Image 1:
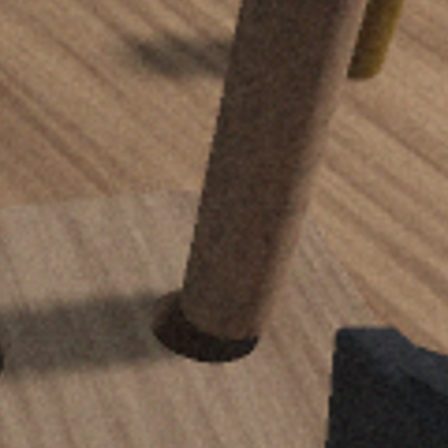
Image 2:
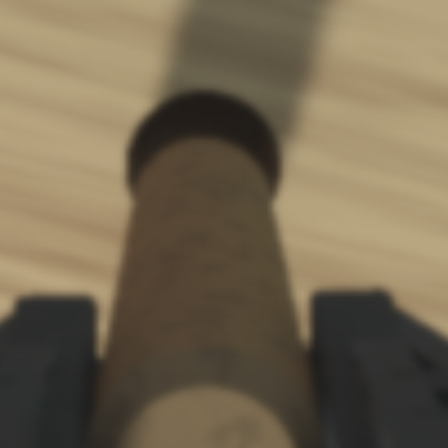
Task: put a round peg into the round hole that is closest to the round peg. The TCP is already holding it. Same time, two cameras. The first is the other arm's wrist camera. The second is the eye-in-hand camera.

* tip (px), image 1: (226, 313)
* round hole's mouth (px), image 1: (204, 324)
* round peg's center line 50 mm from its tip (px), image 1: (294, 35)
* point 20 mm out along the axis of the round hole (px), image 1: (231, 224)
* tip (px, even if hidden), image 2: (202, 205)
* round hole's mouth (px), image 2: (203, 168)
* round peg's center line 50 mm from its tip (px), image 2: (203, 311)
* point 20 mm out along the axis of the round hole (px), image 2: (204, 208)
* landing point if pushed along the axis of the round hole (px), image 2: (202, 203)
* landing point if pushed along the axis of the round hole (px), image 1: (225, 317)
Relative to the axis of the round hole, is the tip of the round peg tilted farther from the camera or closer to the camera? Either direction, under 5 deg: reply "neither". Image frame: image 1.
neither
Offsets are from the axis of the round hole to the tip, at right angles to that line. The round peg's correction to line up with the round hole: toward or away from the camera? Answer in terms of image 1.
Toward
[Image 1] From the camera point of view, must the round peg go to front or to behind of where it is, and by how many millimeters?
To front, 2.7 mm
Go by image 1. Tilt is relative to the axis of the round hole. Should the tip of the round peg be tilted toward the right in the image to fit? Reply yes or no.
no
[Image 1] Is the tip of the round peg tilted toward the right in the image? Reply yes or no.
yes
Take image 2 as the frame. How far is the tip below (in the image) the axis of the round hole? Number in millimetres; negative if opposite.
3.9
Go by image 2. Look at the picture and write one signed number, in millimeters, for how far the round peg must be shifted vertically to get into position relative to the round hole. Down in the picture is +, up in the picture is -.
-3.9 mm
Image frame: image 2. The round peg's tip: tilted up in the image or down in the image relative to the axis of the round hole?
down
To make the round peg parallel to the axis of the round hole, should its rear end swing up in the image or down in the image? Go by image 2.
down
